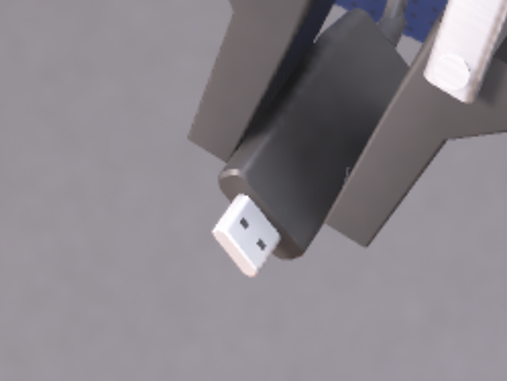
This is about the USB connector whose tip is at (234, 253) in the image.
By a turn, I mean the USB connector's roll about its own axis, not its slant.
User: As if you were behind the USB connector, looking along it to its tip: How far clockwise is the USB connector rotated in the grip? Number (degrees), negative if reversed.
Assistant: -30.2
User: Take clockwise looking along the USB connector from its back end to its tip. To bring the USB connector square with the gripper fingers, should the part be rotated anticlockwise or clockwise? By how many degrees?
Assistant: 30.2° clockwise
